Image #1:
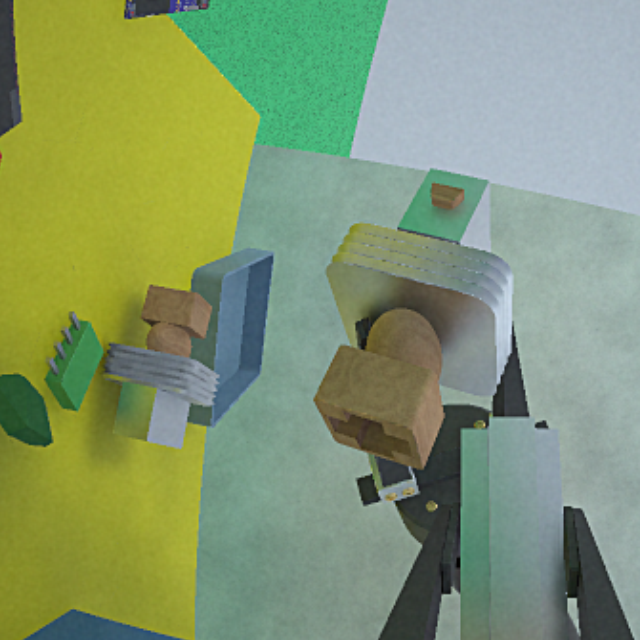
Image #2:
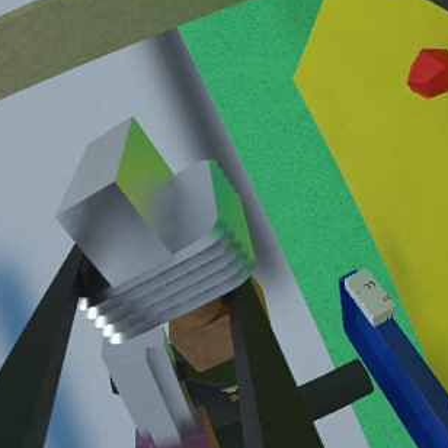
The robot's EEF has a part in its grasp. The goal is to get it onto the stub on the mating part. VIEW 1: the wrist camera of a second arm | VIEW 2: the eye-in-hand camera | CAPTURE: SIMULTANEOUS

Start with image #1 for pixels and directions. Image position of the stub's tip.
(509,437)
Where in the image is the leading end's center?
(369,436)
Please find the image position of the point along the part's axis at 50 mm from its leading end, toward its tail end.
(432,297)
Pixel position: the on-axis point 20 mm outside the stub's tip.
(507,371)
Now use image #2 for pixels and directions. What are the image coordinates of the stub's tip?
(132,341)
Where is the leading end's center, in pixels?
(231,329)
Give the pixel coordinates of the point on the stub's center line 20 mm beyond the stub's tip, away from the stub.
(116,302)
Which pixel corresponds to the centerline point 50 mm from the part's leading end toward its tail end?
(151,228)
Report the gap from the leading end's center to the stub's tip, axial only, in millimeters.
4.7 mm
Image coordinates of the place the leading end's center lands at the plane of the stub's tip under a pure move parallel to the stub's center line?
(234,338)
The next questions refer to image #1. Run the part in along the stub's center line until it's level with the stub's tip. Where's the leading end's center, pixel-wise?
(368,452)
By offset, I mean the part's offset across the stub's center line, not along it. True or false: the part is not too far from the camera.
False
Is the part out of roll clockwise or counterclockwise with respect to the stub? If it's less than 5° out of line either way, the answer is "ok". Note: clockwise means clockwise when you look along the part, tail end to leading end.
ok
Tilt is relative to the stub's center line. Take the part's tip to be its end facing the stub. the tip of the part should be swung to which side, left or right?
right
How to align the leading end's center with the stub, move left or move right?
Right
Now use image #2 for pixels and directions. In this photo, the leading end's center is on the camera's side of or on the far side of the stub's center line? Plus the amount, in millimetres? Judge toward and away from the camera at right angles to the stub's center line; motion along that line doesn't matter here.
Camera's side, 17.0 mm
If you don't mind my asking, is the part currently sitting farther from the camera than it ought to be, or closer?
closer
